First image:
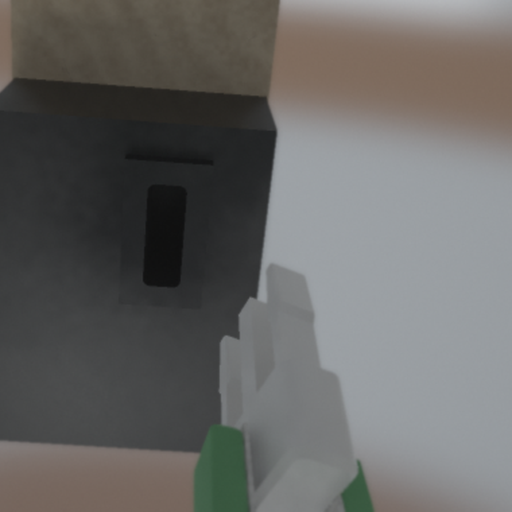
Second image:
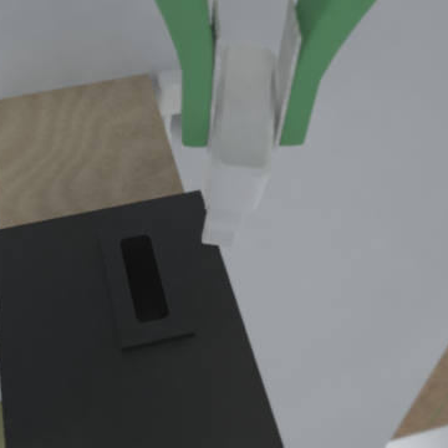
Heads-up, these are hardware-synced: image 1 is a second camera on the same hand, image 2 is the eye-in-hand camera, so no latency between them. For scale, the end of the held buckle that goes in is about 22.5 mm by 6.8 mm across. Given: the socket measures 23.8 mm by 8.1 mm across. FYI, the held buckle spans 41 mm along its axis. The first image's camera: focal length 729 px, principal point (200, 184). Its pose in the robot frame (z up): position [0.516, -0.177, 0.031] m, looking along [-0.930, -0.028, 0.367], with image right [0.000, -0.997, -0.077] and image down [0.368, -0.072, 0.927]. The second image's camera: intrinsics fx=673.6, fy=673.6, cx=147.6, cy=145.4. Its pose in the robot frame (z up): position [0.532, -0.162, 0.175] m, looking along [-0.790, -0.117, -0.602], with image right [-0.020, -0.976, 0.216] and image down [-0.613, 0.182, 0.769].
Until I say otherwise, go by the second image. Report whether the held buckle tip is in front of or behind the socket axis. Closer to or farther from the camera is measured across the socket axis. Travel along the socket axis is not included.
Behind
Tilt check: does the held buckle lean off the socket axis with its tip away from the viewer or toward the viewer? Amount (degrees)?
9° away
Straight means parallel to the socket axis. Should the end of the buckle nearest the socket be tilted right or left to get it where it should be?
right
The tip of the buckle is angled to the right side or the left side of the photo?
It is angled to the left side.
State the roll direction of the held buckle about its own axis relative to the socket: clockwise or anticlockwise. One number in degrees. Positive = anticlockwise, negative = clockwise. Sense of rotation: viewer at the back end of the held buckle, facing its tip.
-20
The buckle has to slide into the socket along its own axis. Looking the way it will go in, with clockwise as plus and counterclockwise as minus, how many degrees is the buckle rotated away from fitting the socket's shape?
+20°
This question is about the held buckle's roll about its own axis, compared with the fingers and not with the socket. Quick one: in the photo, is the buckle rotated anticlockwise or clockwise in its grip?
It's rotated clockwise in its grip.
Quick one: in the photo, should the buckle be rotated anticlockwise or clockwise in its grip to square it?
It should be rotated anticlockwise in its grip.
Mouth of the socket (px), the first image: (164, 237)
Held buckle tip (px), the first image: (261, 310)
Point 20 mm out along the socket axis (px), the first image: (159, 284)
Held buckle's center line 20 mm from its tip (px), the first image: (269, 396)
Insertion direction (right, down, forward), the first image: [0.00, -0.37, 0.93]
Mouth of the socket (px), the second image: (143, 276)
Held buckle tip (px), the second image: (220, 202)
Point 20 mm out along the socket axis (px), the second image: (141, 236)
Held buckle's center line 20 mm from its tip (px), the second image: (231, 160)
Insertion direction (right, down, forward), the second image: [0.02, 0.61, 0.79]
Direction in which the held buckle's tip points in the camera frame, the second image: [-0.01, 0.48, 0.88]
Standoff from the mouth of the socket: 27.3 mm
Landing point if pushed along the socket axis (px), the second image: (213, 260)
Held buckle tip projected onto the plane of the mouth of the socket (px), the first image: (251, 242)
